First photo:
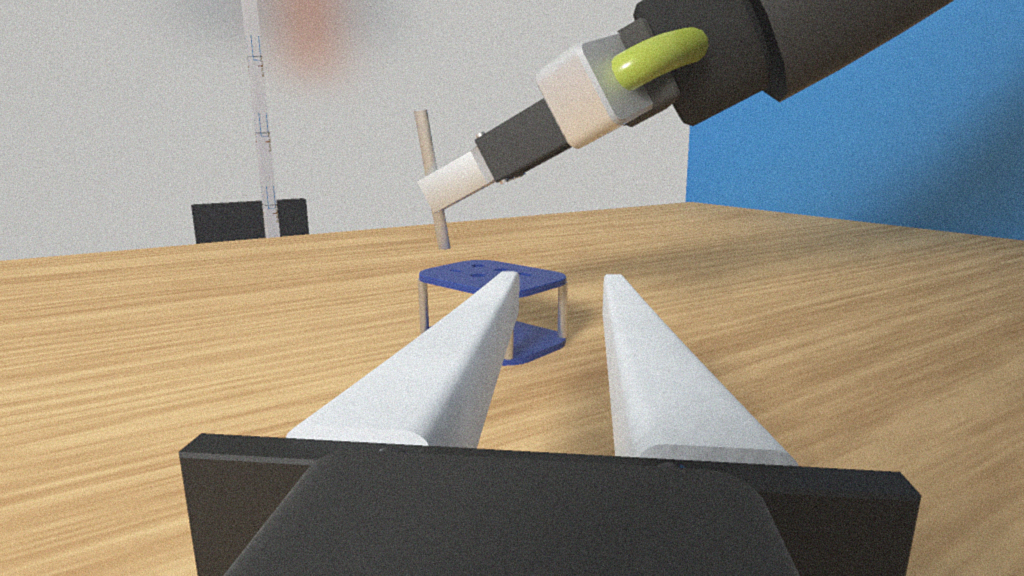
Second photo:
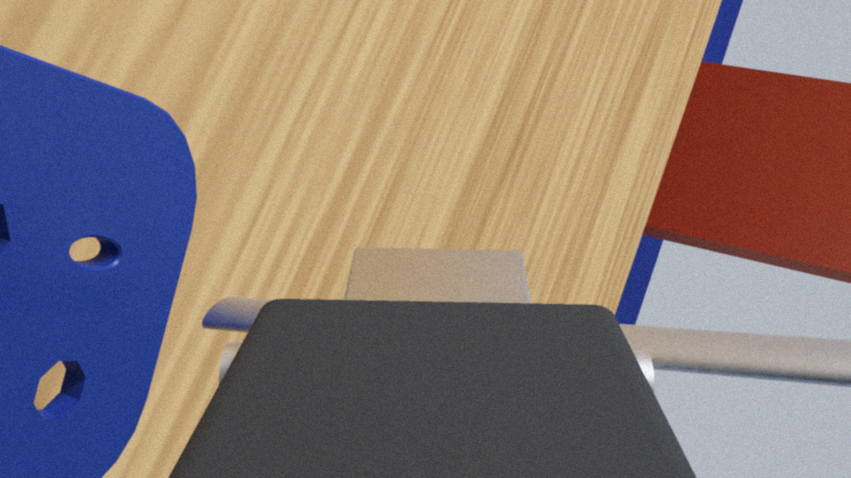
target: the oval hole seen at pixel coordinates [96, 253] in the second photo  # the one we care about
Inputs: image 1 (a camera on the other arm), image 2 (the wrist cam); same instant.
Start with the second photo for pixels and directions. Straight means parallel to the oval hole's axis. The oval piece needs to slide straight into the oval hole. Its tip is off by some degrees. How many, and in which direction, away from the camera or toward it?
3 degrees, away from the camera.
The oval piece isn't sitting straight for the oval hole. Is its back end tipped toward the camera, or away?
Toward
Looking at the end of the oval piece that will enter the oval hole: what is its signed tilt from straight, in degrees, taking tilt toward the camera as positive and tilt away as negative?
-3°
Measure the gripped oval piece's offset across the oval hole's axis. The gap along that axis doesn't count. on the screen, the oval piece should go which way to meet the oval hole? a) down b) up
b
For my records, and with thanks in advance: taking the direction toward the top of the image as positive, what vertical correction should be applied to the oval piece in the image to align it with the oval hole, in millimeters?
+2.2 mm
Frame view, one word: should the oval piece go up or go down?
up
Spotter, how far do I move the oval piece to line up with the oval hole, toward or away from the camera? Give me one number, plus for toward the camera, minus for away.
+13.2 mm
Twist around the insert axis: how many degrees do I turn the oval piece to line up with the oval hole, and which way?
31°, clockwise
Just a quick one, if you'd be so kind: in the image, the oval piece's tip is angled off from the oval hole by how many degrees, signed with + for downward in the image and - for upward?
+11°
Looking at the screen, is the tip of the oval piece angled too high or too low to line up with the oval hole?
Too low
